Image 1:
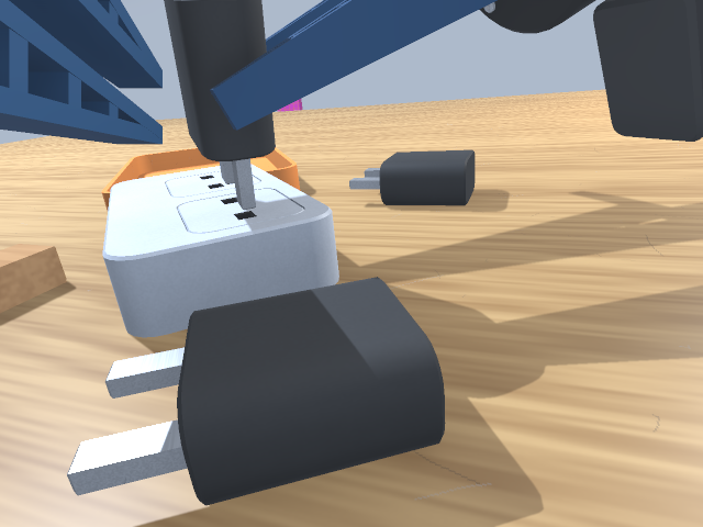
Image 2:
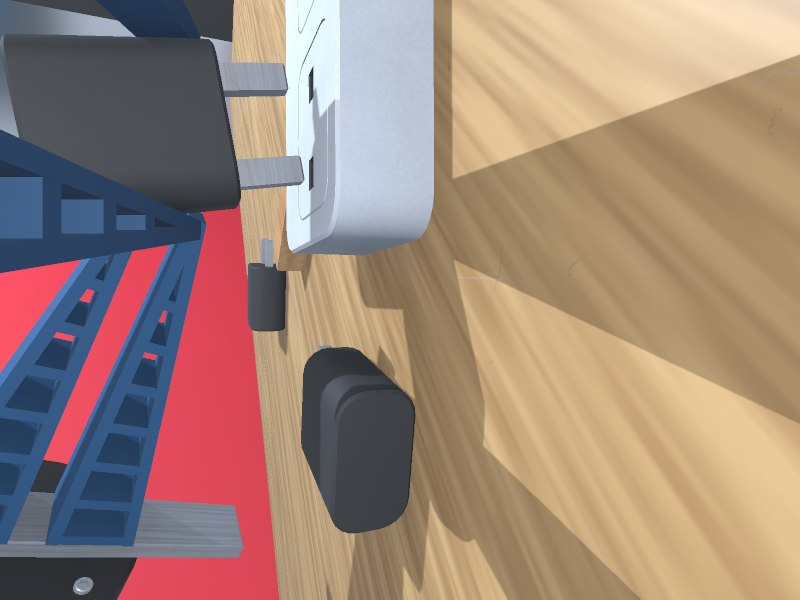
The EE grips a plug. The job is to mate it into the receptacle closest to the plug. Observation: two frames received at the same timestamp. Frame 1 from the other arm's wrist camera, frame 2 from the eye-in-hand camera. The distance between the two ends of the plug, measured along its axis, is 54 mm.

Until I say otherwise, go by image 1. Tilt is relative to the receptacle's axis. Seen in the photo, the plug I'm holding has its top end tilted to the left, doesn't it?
No
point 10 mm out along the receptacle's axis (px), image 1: (231, 176)
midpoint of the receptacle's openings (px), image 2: (311, 129)
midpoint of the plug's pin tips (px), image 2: (293, 125)
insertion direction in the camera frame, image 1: [0.09, 0.92, 0.38]
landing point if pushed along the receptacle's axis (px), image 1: (240, 206)
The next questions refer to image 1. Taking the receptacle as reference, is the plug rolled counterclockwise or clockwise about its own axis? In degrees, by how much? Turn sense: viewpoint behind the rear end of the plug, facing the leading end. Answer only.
0°
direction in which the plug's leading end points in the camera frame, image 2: [0.91, -0.18, 0.39]
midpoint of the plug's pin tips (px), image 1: (238, 192)
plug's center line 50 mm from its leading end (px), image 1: (211, 11)
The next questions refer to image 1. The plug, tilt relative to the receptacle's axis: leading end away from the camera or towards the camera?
away
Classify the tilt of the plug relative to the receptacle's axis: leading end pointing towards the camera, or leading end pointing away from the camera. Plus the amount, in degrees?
away, 10°
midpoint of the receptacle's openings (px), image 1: (237, 207)
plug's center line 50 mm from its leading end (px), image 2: (52, 135)
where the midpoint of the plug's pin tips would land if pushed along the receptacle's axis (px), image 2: (312, 127)
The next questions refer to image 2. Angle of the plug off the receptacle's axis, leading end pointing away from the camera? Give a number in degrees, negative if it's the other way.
4
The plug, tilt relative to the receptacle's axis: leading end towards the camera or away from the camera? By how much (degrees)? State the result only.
away, 4°
